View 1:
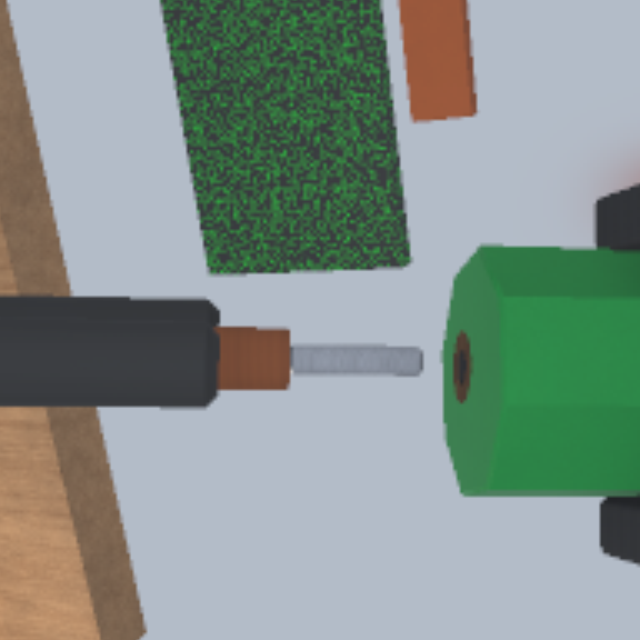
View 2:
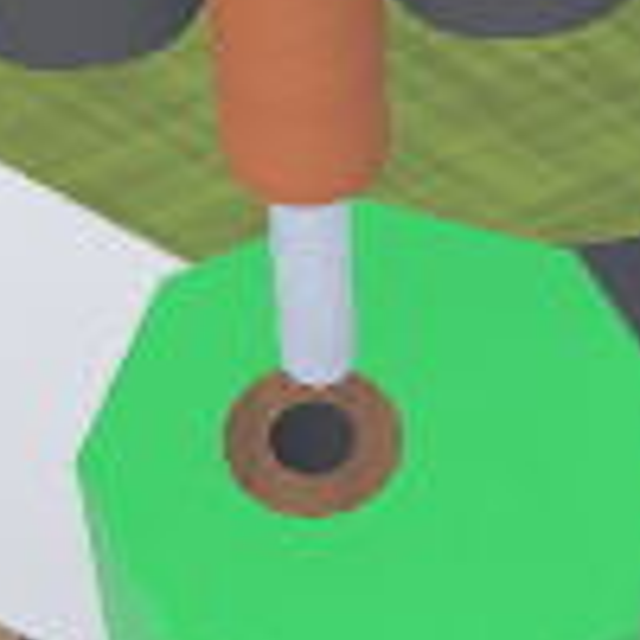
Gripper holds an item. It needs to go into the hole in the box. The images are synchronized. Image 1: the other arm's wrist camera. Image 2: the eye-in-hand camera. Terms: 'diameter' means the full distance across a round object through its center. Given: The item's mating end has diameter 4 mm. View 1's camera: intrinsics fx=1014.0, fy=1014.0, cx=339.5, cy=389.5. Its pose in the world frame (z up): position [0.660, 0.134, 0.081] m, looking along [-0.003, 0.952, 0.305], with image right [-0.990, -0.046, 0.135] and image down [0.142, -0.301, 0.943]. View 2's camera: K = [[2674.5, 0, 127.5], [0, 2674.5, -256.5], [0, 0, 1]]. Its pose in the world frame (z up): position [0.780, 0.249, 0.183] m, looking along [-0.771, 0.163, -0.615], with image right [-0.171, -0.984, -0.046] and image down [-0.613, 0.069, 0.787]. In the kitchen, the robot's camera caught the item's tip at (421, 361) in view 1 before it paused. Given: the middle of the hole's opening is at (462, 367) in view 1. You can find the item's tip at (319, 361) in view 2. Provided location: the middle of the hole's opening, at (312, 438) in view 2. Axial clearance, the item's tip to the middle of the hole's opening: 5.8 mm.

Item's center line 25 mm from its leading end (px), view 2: (299, 45)
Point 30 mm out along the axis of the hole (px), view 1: (240, 364)
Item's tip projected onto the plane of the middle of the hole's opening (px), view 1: (463, 361)
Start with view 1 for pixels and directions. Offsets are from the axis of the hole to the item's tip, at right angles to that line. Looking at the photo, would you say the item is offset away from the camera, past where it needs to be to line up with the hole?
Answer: No
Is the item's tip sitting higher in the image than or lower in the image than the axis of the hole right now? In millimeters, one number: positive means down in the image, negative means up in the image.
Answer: -0.7
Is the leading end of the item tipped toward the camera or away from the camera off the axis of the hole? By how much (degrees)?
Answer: 0°
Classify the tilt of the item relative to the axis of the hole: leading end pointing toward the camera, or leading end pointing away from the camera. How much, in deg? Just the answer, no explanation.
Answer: 0°
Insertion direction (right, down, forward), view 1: [0.99, 0.01, 0.12]
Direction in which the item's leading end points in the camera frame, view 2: [0.08, 0.75, 0.66]
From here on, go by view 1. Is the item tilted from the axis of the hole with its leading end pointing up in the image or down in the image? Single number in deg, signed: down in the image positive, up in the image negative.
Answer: 0
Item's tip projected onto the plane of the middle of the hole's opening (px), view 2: (324, 423)
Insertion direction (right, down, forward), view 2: [0.09, 0.75, 0.66]
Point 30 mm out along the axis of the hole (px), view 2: (282, 71)
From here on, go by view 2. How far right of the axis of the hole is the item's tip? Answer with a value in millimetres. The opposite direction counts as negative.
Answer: 0.7
